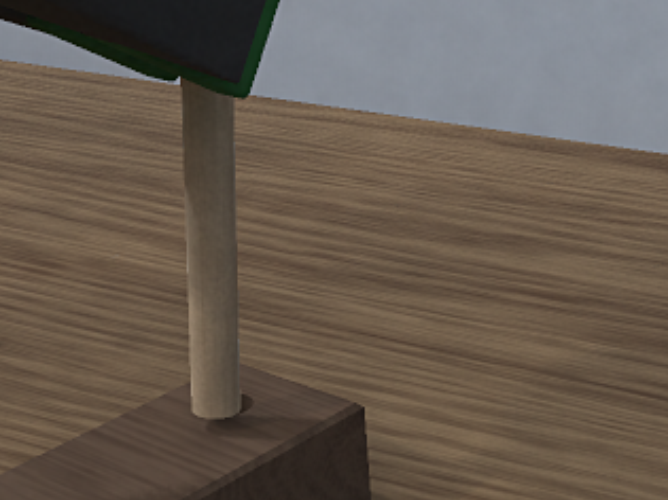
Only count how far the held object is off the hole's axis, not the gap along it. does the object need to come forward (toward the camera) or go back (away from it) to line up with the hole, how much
back, 6.3 mm

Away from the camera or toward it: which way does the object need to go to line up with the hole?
away

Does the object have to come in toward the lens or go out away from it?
out

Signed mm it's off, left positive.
1.7 mm

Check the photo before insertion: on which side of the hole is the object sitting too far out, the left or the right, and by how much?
The left, 1.7 mm

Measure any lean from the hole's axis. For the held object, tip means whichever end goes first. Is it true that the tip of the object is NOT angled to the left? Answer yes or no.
no

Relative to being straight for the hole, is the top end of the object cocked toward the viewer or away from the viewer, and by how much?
Away from the viewer, 2°

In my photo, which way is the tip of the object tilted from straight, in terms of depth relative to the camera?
Toward the camera
